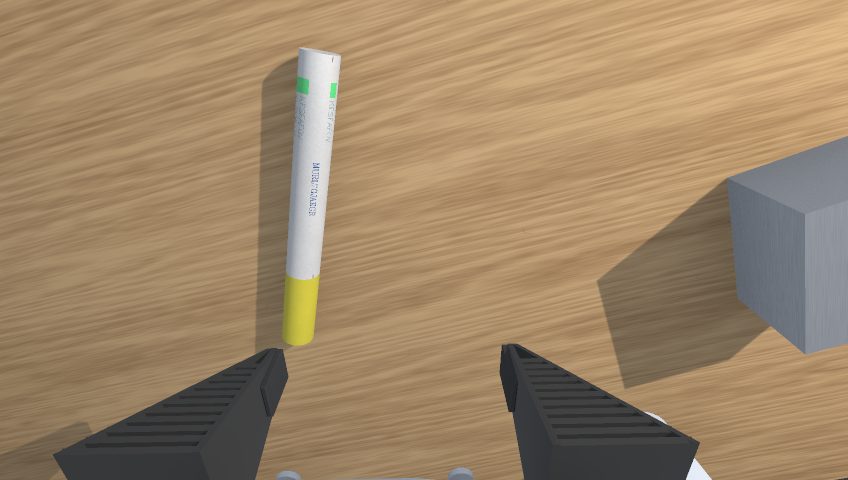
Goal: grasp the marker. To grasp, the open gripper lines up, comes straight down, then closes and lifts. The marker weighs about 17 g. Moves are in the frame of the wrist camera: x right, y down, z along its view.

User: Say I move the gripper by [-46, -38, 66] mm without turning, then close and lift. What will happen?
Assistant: It's held firmly, and lifts cleanly.

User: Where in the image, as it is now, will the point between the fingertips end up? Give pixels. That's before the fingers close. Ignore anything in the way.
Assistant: [306, 241]

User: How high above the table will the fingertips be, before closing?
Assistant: 7 mm

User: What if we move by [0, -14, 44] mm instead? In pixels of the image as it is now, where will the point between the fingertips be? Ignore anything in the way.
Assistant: [400, 298]

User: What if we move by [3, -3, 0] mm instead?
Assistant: [402, 351]

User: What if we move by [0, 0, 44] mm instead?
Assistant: [400, 330]

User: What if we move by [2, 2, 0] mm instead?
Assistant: [400, 366]
